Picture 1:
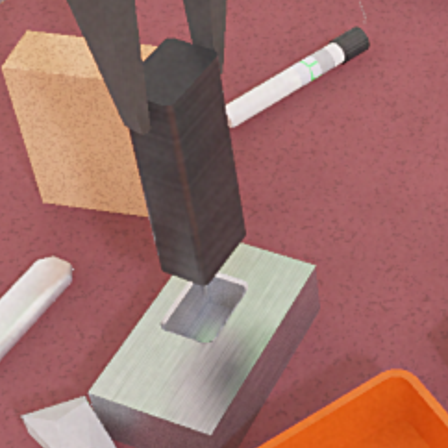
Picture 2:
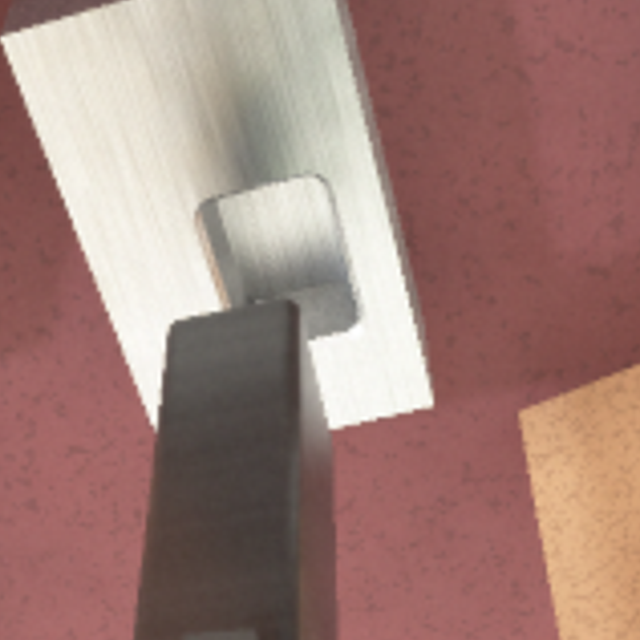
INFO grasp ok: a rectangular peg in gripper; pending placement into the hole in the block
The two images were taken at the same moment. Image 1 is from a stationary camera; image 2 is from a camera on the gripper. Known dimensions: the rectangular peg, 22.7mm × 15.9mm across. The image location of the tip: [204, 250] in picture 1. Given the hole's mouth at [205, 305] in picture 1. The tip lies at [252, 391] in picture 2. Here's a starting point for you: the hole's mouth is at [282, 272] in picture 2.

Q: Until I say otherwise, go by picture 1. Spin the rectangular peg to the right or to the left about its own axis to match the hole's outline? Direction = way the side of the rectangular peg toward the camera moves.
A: right
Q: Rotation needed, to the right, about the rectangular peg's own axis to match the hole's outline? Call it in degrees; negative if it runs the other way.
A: 3
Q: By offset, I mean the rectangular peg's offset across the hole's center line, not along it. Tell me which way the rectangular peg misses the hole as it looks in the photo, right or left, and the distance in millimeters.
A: Right, 2.8 millimeters
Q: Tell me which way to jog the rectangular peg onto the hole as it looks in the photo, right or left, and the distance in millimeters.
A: Left, 2.8 millimeters
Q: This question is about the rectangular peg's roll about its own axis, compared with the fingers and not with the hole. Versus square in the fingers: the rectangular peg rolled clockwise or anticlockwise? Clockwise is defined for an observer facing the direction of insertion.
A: anticlockwise
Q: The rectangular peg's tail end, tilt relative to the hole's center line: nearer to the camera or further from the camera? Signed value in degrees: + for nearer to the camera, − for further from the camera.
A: 1
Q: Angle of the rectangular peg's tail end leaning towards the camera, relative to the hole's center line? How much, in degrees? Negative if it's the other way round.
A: 1
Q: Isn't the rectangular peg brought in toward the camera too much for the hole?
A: Yes
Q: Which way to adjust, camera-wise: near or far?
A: Far.
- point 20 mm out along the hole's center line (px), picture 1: [196, 261]
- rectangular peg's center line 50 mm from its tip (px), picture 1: [179, 123]
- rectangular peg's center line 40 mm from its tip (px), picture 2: [244, 611]
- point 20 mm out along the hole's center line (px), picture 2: [282, 355]
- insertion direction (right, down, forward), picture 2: [0.02, -0.70, 0.72]
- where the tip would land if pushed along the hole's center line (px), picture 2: [255, 278]
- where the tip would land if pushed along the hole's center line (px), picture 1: [215, 308]
